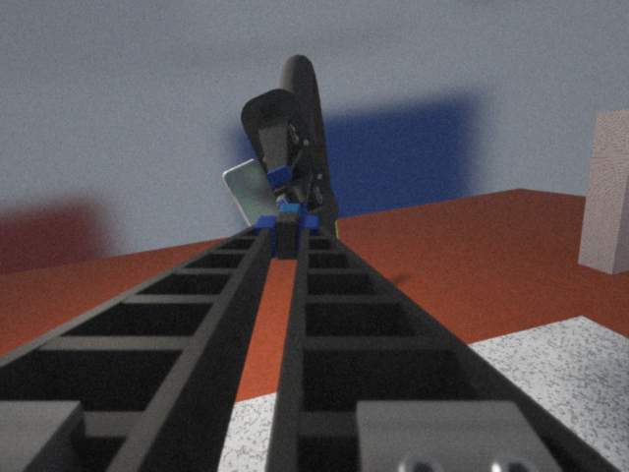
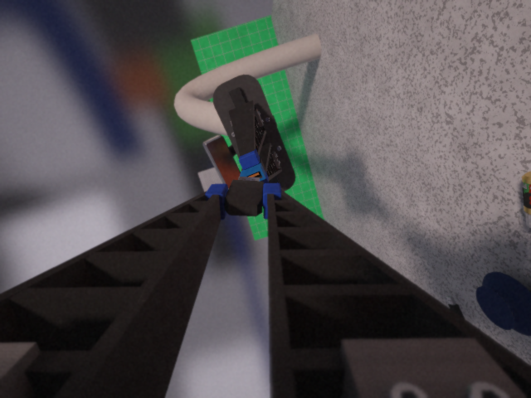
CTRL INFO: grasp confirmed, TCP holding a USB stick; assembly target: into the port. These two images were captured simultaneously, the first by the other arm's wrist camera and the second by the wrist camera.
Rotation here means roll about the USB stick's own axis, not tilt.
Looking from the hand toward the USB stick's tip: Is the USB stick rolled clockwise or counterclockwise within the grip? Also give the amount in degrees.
4° clockwise
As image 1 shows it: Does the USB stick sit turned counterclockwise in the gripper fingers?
Yes
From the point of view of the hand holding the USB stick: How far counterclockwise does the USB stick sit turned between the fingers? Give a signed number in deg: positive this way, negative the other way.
-4
